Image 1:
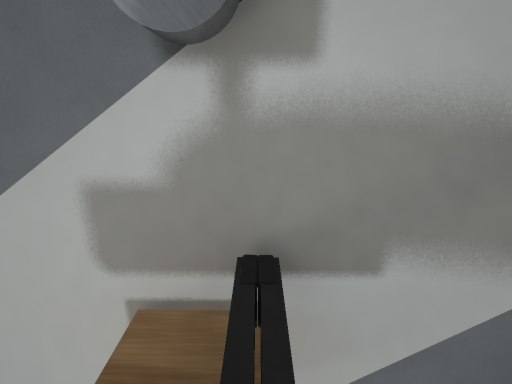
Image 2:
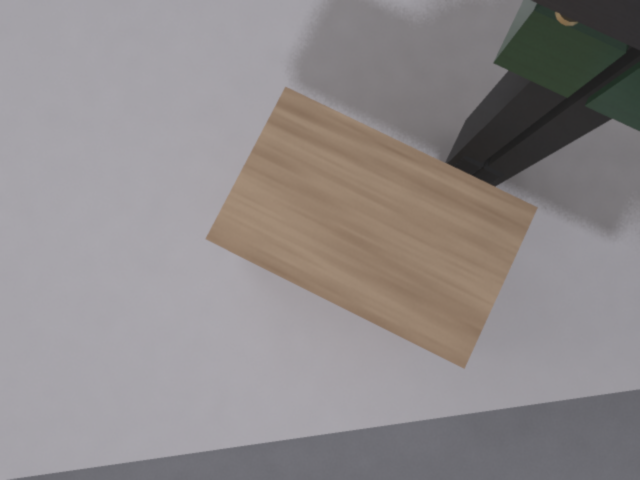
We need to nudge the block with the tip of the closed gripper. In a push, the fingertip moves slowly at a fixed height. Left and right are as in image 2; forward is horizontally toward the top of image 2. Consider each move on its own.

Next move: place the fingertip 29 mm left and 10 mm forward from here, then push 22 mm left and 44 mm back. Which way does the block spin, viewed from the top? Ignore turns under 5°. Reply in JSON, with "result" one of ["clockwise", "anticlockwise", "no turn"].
{"result": "no turn"}

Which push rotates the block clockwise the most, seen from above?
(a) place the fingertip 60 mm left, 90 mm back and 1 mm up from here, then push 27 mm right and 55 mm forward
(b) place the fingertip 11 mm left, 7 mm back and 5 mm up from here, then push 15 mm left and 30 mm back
(b)

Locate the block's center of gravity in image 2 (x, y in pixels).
(362, 235)

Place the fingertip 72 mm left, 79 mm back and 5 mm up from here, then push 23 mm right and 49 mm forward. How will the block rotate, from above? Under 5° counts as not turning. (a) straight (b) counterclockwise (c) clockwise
a

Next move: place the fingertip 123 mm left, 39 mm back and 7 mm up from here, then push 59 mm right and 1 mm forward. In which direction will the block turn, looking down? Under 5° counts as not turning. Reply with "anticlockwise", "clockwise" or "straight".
straight

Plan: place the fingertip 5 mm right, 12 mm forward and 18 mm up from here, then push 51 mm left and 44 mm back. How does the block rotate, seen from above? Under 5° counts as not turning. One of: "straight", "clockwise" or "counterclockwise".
straight

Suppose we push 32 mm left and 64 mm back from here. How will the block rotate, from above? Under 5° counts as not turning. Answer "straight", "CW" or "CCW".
CW

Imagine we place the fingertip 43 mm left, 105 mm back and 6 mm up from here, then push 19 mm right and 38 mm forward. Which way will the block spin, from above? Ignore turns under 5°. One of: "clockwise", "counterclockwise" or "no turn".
counterclockwise

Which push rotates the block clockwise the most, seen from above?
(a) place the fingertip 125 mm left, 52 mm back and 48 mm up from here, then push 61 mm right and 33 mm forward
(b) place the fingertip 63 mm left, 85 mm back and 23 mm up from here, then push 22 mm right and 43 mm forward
(a)

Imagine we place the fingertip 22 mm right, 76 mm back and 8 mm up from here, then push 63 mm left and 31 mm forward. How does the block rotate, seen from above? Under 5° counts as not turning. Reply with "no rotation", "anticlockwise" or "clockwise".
no rotation
